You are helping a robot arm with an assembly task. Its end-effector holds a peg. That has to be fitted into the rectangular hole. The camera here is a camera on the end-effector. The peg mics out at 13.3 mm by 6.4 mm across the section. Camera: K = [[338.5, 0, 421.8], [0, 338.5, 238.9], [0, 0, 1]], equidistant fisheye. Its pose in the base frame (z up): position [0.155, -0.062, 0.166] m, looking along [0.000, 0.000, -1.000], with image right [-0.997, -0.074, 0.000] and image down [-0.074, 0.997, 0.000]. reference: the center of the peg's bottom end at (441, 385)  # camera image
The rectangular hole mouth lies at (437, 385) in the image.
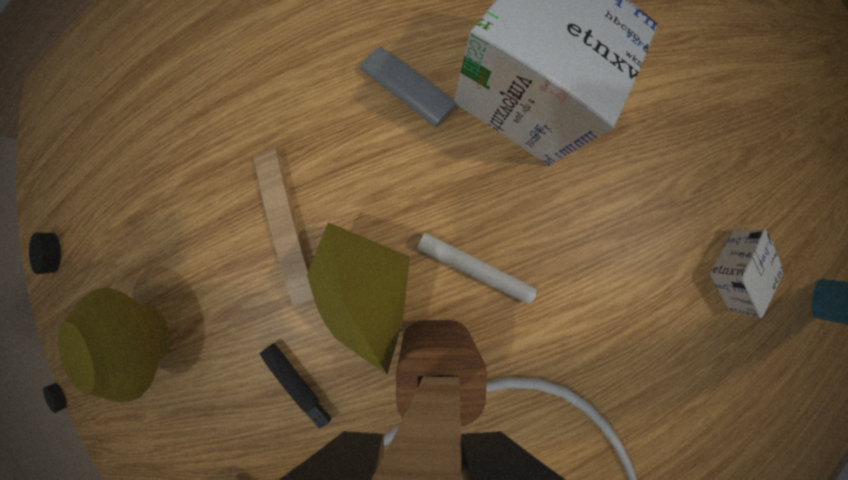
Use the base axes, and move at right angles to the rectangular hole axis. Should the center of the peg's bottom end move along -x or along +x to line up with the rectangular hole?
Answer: +x

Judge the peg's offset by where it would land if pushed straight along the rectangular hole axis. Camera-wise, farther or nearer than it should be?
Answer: Nearer

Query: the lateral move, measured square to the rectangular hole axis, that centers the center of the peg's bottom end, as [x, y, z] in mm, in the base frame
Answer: [1.1, 1.5, 0.0]

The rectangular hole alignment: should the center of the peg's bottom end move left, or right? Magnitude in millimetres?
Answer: 1.3 mm left

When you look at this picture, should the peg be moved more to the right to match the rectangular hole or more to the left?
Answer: left

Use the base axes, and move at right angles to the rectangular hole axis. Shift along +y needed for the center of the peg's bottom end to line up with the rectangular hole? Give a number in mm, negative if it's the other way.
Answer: 1.5

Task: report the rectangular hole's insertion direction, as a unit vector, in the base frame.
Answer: [0.00, 0.00, -1.00]

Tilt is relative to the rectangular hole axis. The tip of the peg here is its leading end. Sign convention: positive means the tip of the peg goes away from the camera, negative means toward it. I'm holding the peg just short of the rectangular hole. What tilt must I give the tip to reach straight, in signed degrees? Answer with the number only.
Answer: -12

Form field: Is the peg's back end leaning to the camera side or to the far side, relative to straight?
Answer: The back end leans 12° to the camera side.

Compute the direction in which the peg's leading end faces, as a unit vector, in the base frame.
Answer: [-0.11, 0.18, -0.98]

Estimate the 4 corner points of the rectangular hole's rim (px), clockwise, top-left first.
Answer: (417, 375), (457, 375), (457, 394), (417, 395)

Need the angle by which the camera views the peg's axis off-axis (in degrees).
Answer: 14

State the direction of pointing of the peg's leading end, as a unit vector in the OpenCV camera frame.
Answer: [0.10, 0.19, 0.98]

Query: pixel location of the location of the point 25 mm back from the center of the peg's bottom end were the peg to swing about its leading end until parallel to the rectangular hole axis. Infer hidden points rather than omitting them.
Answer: (445, 418)

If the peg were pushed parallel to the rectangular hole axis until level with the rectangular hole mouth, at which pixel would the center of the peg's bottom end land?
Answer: (440, 382)

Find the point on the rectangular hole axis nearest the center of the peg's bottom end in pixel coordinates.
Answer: (437, 388)
